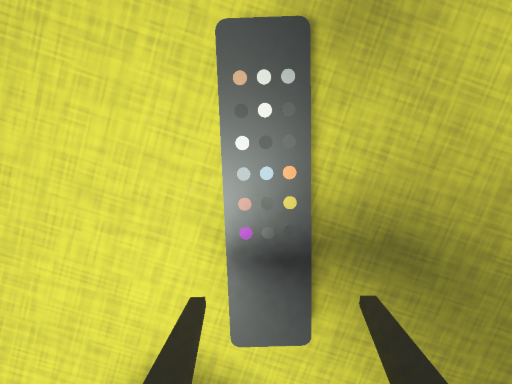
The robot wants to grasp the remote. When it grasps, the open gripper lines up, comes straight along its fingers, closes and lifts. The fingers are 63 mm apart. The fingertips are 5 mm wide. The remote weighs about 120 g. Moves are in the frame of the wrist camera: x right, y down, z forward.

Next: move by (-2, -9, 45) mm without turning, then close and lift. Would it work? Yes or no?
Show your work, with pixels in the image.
Open fingertips: (216, 255) and (328, 254)
Their height above the table: 13 mm
Way in: clear.
The fingers overlap it by 6 mm from their tips.
Width at the pads: 46 mm
Once gripped, the pads press on it head-on.
Weight: about 120 g
Center of mass: (266, 193)
The pads can hold that.
Answer: Yes
